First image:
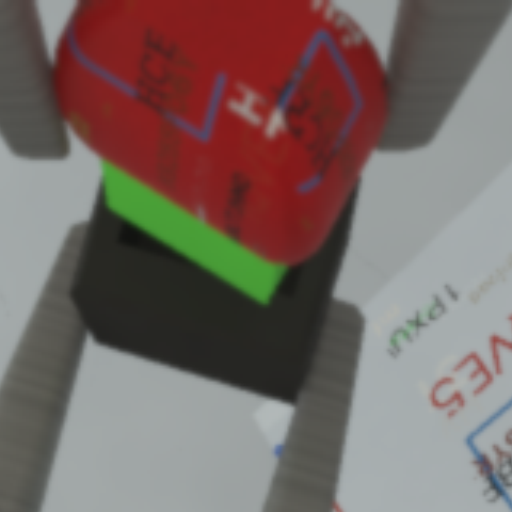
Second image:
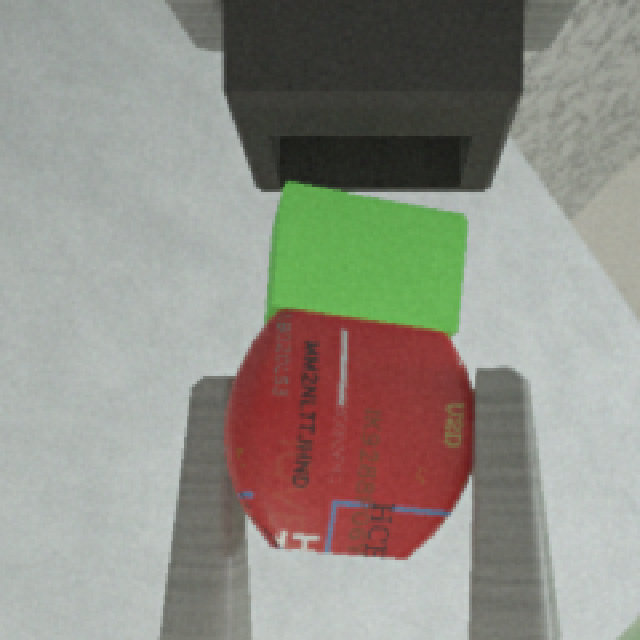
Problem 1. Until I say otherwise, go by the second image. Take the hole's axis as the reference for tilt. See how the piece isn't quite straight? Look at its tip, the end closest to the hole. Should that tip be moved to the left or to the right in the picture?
Left
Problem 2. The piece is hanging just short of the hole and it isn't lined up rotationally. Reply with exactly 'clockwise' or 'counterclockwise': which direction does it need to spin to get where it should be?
counterclockwise
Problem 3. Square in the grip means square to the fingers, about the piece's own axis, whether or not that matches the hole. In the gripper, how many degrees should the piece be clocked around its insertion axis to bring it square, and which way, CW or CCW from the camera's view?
31° CCW
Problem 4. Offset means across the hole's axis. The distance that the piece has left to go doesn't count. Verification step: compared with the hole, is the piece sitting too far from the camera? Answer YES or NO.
NO
